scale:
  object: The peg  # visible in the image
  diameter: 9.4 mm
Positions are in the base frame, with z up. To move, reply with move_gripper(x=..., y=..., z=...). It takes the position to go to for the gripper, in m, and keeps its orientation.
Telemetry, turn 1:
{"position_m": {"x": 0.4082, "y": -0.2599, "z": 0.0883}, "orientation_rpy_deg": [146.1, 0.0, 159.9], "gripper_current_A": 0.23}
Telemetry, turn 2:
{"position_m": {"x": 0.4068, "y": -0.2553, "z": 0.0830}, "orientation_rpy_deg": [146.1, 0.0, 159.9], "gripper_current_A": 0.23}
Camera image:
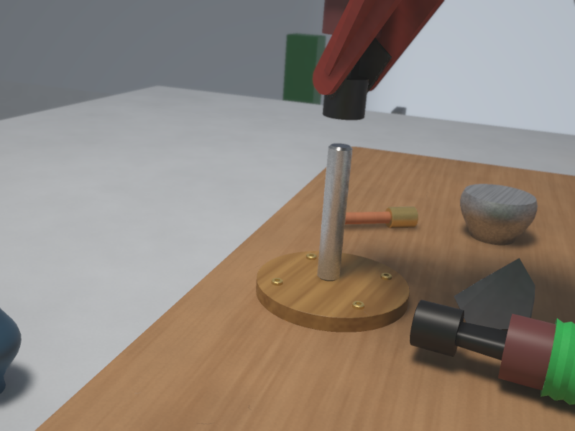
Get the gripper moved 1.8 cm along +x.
move_gripper(x=0.4248, y=-0.2553, z=0.0830)
